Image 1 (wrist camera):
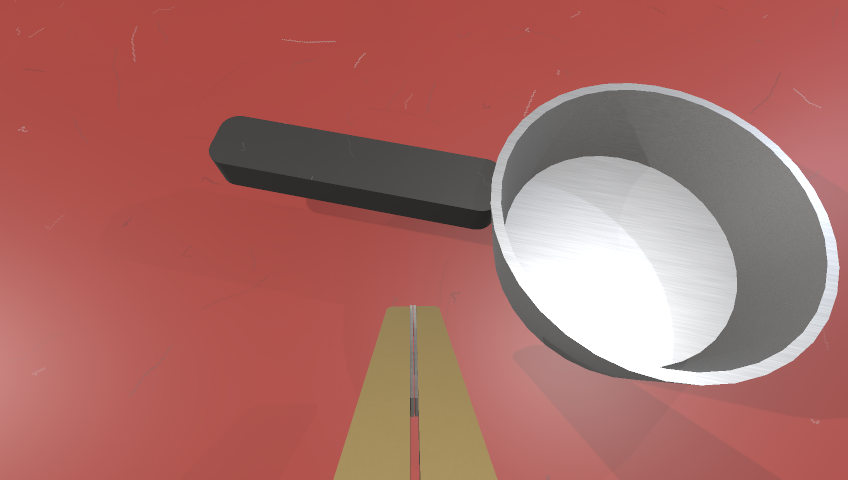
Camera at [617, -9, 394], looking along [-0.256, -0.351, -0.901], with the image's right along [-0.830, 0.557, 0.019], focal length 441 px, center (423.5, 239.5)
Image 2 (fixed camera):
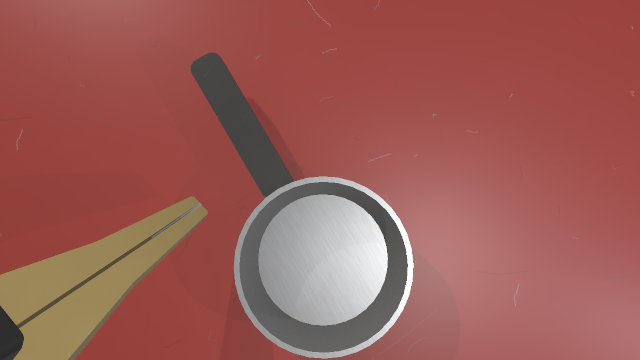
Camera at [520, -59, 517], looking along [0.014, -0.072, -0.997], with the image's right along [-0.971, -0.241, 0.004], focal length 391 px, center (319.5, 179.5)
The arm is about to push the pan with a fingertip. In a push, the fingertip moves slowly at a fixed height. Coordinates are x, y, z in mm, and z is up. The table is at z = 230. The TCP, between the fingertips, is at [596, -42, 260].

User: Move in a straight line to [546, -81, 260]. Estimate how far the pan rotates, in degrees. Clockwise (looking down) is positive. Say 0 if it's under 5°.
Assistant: 20

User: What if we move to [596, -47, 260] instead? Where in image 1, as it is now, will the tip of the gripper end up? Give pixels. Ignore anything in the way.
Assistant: [404, 299]

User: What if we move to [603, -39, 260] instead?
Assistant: [398, 332]

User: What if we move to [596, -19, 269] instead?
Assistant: [457, 370]
